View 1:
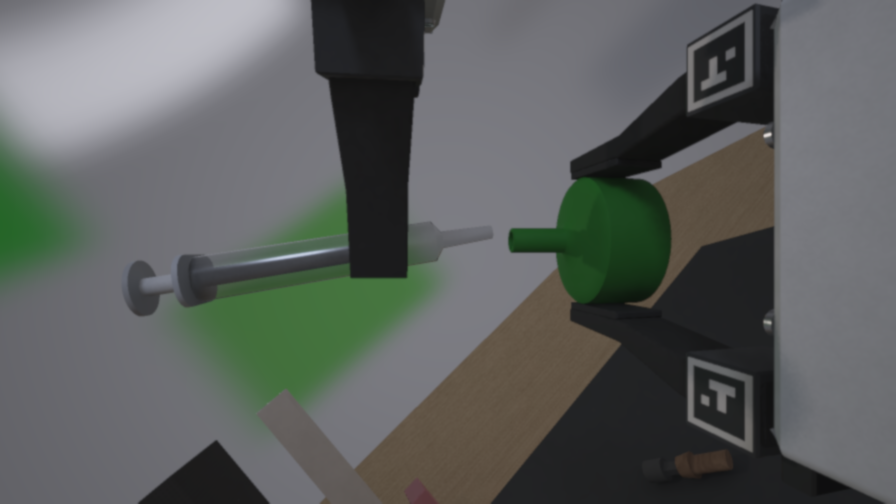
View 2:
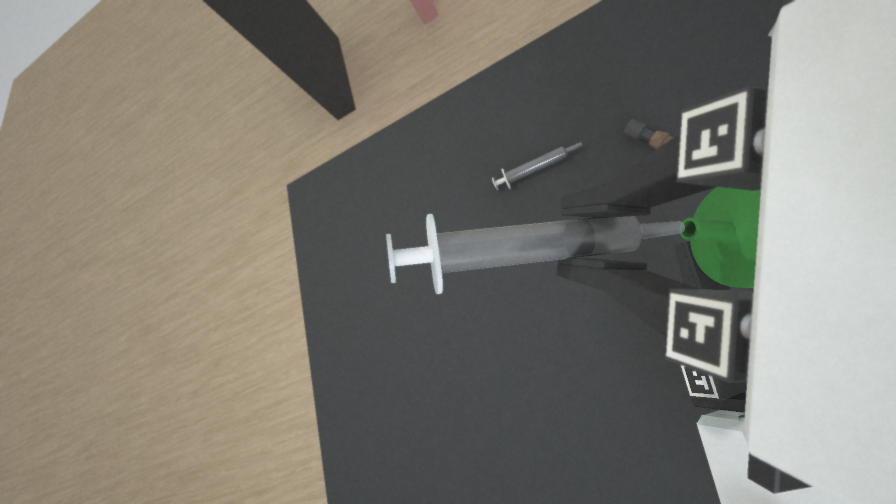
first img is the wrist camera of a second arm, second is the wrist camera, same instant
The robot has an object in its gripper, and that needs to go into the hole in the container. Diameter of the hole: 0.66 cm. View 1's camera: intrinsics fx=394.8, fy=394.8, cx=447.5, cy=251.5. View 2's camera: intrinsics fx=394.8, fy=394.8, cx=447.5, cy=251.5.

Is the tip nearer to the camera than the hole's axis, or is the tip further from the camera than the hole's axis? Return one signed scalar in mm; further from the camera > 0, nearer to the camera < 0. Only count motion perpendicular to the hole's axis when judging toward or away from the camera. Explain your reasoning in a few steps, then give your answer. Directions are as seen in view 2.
View 2: tip at (680,227), hole at (688,229)
View 1: tip at (490,231), hole at (510,240)
Let g be the gap along the axis, d the offset away from view 2's camera, and s the offset downward in view 2
s ≈ -0.4 mm
In view 2 it looks 2.8 mm out along the axis: 0.68 g + 0.73 d = 2.8
In view 1 it looks 7.0 mm out along the axis: 0.97 g + 0.09 d - 0.23 s = 7.0
Solving: g = 7.4 mm, d = -3.1 mm
Answer: -3.1

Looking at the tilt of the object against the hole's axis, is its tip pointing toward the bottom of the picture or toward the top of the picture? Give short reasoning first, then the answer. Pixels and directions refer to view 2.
Tip at (680,227)
50 mm back along its center line: (557,240)
If it were straight, that would be at (566,218)
The difference has a component of 22.6 px toward the bottom of the picture
At about 2.8 px/mm, that's 22.6 / 2.8 = 8.1 mm
Its tail end leans asin(8.1 / 50) = 9° that way, so its tip points toward the top of the picture
Answer: Up

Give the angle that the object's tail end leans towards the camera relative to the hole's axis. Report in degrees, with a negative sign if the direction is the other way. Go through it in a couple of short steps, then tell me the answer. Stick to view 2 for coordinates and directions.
If it were straight, the object would be seen about 44° from end-on
It's seen about 51° from end-on
Its tail end leans 51 - 44 = 7° further from the camera, so its tip points nearer to the camera
Answer: -7
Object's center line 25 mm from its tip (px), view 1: (422,243)
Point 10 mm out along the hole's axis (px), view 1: (483,240)
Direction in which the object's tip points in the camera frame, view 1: [0.97, -0.16, 0.20]
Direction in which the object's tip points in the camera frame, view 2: [0.98, -0.11, 0.15]
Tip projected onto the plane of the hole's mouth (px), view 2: (695,228)
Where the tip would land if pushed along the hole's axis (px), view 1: (511,232)
